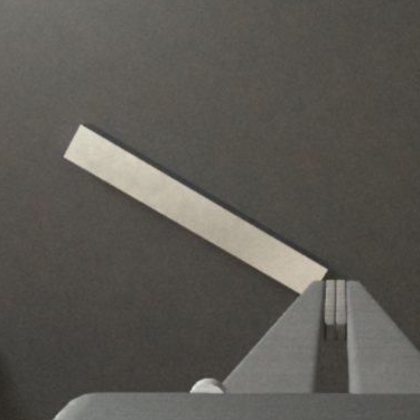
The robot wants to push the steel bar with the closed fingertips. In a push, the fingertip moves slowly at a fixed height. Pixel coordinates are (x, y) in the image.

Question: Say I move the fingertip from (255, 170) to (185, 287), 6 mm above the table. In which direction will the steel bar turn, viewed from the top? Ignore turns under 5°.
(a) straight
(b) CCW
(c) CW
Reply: c
